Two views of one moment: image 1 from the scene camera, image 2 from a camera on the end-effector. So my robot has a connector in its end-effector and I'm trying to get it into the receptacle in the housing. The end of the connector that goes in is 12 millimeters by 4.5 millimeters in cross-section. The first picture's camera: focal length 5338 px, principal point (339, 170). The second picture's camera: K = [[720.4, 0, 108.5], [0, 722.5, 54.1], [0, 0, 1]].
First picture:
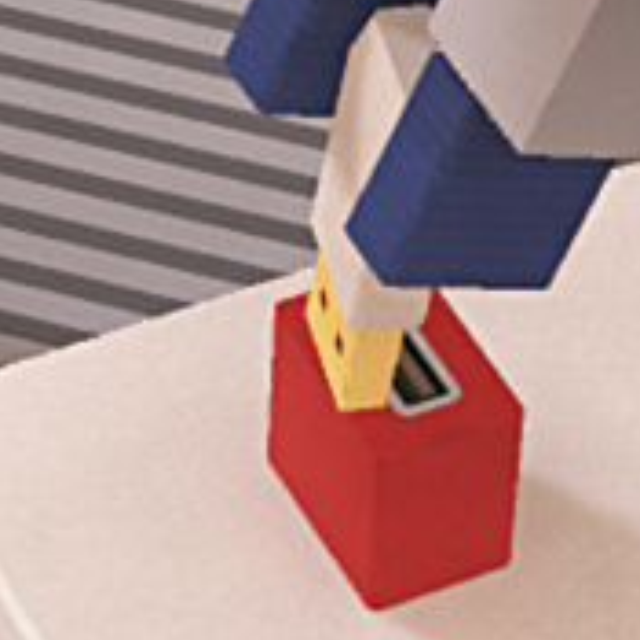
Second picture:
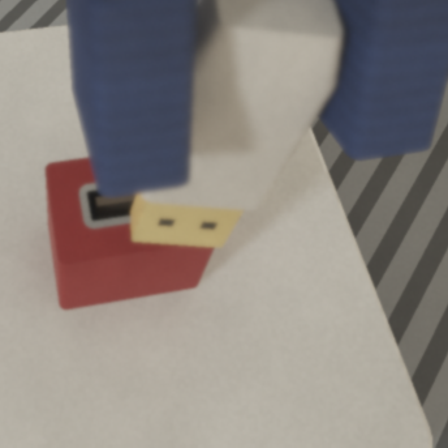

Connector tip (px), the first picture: (345, 359)
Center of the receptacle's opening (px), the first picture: (398, 358)
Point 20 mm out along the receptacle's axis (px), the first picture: (409, 202)
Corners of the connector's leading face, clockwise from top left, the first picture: (304, 312), (350, 307), (386, 407), (339, 412)
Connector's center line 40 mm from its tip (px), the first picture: (418, 59)
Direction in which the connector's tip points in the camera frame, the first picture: [-0.16, 0.67, 0.73]
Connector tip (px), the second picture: (176, 229)
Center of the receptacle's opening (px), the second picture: (130, 200)
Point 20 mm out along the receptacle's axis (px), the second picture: (142, 129)
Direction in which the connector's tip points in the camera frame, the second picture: [-0.15, 0.65, 0.74]
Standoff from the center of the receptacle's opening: 6.7 mm
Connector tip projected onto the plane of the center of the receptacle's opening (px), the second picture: (170, 248)
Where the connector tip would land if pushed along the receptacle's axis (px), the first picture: (341, 411)
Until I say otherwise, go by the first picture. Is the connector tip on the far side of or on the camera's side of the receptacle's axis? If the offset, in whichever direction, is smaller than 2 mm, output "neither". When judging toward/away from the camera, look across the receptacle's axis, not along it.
Camera's side
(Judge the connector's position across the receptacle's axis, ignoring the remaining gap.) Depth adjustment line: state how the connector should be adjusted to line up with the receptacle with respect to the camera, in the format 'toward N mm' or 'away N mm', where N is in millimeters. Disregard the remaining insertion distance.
away 7.4 mm
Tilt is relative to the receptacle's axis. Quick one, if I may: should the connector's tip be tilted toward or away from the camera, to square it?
Toward
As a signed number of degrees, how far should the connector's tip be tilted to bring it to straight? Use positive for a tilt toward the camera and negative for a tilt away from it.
+4°
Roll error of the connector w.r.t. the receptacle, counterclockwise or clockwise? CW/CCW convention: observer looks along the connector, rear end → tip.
Clockwise
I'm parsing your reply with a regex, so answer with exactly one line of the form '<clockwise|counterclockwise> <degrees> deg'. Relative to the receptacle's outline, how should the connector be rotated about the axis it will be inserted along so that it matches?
counterclockwise 11 deg
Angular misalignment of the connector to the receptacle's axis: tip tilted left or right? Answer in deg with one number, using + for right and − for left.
-7
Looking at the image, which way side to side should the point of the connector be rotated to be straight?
Right
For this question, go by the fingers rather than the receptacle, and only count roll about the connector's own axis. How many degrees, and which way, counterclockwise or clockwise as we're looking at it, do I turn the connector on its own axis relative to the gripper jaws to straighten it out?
11 degrees counterclockwise
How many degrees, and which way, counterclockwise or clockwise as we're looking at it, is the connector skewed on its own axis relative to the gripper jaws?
11 degrees clockwise
